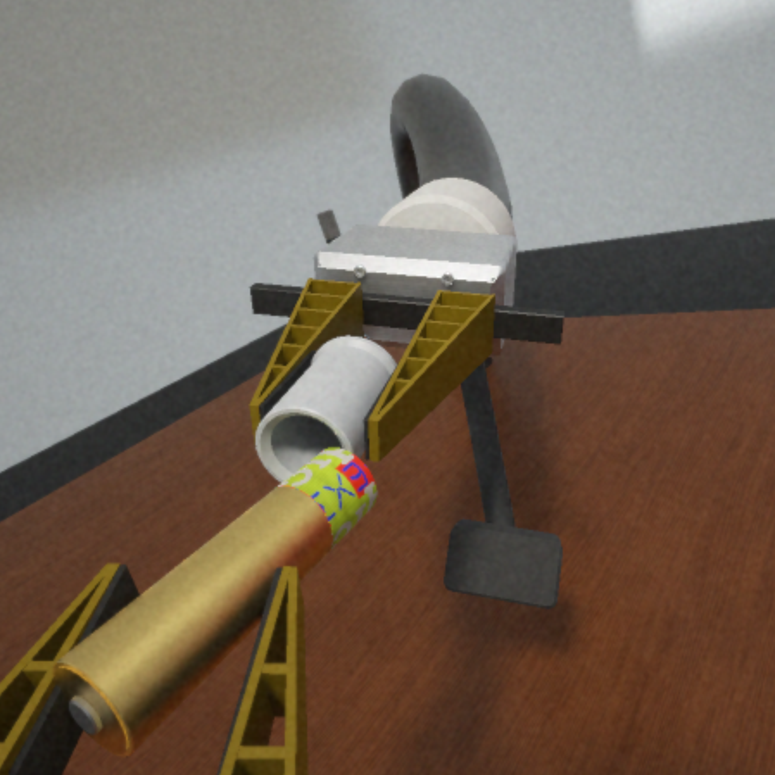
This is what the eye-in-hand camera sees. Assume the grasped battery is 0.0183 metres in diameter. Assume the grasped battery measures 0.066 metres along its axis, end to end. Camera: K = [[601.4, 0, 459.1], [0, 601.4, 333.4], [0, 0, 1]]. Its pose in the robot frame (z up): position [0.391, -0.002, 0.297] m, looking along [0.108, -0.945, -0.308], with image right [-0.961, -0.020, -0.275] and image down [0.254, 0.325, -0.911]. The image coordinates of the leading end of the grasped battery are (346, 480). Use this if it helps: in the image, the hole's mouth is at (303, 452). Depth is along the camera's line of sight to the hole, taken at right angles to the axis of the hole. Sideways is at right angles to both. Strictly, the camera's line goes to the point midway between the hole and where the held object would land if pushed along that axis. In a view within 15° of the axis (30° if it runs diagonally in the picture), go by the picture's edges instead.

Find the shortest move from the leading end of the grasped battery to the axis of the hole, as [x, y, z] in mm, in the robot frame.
[9.9, -1.5, 7.6]
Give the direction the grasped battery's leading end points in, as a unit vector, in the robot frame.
[-0.43, -0.90, -0.06]
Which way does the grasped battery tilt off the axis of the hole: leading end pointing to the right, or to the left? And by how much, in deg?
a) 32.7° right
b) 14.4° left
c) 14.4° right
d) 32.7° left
c
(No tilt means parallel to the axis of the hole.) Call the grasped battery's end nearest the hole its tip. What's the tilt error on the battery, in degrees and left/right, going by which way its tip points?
14.4° right
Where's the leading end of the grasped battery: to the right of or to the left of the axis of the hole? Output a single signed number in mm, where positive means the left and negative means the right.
-12
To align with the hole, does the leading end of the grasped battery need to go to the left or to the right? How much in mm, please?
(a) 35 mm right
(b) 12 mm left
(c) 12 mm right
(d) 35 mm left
b
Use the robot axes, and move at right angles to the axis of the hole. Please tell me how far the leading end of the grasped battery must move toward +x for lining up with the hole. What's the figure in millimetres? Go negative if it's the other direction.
10
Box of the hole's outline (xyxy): [267, 419, 340, 484]
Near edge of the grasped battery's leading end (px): (360, 457)
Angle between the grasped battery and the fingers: 28.7°
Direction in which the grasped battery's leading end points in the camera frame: [0.45, -0.34, 0.82]
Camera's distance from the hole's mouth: 15.6 cm
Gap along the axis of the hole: 3 mm
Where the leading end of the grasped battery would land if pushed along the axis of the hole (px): (350, 472)
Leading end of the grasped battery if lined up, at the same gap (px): (298, 459)
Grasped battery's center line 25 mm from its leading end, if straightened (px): (303, 555)
